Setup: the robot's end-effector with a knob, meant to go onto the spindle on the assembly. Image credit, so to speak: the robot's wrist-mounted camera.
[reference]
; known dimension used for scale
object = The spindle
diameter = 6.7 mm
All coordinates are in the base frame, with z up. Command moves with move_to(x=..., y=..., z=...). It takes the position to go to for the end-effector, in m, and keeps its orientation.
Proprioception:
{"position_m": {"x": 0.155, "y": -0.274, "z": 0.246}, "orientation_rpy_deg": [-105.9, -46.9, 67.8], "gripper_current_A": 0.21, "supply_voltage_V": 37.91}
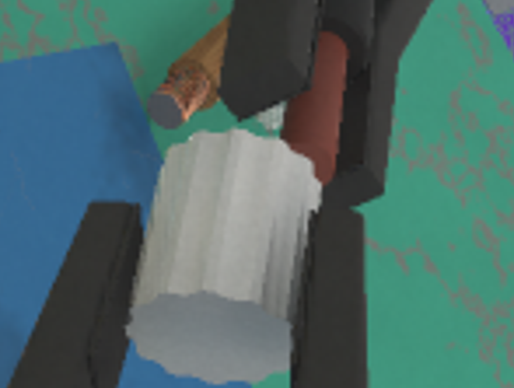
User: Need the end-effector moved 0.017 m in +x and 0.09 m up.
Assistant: move_to(x=0.172, y=-0.274, z=0.336)
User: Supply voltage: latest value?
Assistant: 37.91 V
